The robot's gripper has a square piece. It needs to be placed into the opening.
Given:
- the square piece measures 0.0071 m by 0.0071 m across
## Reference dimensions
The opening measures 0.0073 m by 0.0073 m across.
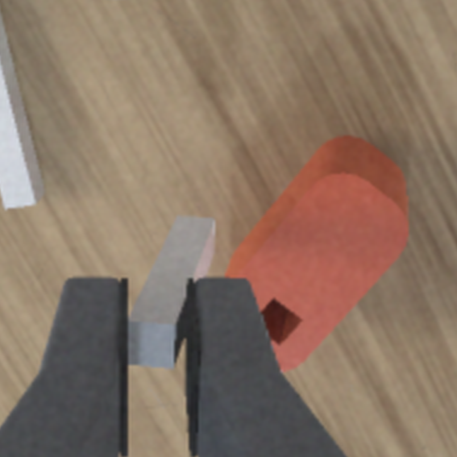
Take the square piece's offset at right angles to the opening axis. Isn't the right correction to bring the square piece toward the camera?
No
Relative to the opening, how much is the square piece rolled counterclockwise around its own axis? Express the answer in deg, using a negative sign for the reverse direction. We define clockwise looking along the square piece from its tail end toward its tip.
34
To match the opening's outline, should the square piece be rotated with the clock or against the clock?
with
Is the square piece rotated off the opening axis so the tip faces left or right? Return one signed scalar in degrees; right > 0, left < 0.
-1
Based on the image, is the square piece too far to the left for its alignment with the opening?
Yes
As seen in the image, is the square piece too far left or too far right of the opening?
Too far left
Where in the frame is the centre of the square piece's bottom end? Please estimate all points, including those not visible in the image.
(195, 235)
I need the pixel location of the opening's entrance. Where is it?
(276, 321)
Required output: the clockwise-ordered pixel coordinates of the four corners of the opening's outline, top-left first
(273, 297), (303, 319), (280, 345), (250, 323)
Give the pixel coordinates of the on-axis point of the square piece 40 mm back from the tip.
(160, 321)
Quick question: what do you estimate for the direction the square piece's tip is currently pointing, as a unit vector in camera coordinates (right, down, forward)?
[0.18, -0.40, 0.90]
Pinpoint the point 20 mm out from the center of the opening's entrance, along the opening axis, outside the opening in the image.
(265, 370)
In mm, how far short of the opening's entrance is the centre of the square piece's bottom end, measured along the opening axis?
1.8 mm
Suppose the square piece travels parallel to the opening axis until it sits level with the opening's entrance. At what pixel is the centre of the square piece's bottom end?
(197, 231)
